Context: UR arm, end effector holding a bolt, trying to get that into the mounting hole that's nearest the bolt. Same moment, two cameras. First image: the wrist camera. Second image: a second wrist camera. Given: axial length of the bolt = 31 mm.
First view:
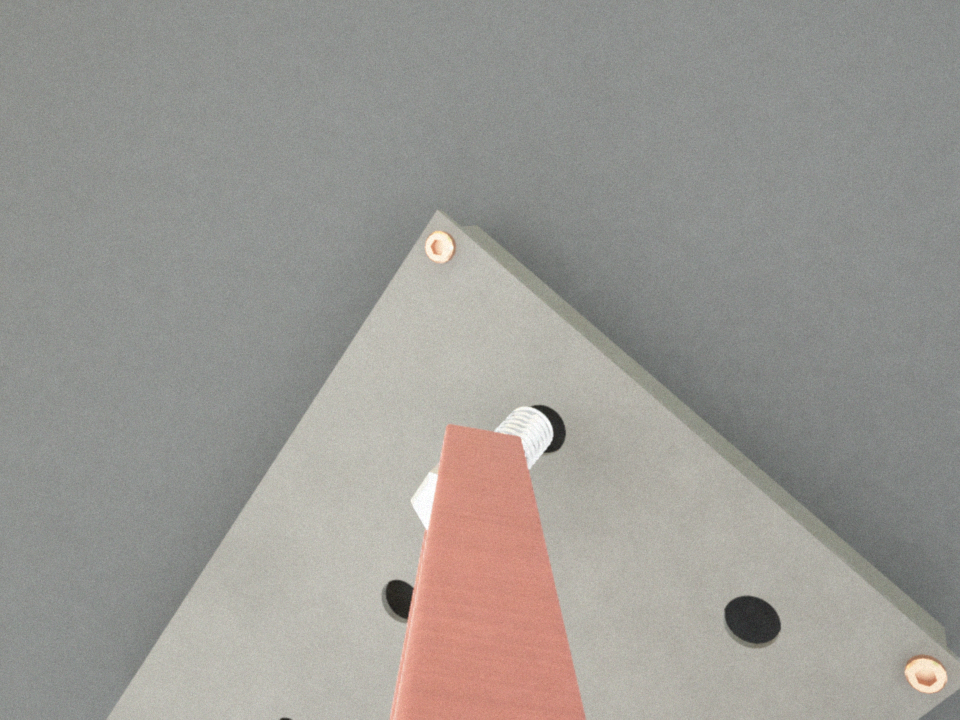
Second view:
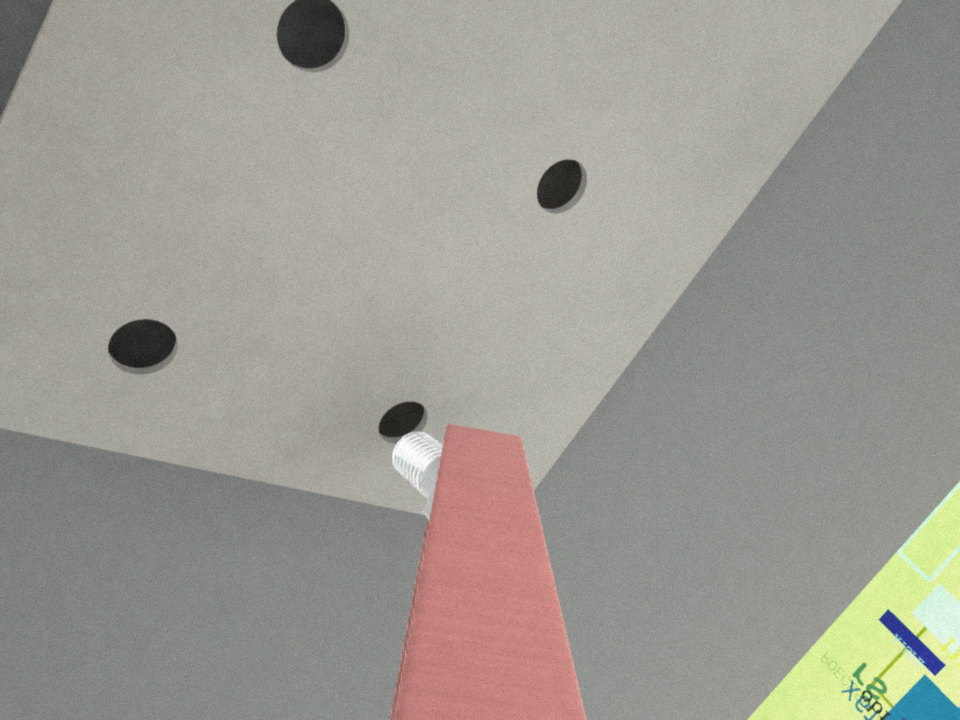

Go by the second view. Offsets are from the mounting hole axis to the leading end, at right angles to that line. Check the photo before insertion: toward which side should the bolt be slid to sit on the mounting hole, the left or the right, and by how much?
The right, 1.4 mm
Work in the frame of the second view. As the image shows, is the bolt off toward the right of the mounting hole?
No
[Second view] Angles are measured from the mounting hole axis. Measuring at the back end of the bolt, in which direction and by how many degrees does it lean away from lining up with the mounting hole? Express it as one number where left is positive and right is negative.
-11°
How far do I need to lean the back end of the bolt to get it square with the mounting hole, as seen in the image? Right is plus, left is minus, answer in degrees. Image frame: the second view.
-11°
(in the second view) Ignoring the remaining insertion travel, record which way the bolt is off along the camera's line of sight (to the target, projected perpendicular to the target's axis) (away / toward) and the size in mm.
Away, 2.2 mm
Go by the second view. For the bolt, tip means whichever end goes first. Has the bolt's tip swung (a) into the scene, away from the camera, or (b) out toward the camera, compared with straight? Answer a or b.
a
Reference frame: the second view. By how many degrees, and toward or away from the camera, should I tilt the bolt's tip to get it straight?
15 degrees, toward the camera.
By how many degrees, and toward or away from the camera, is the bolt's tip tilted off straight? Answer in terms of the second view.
15 degrees, away from the camera.
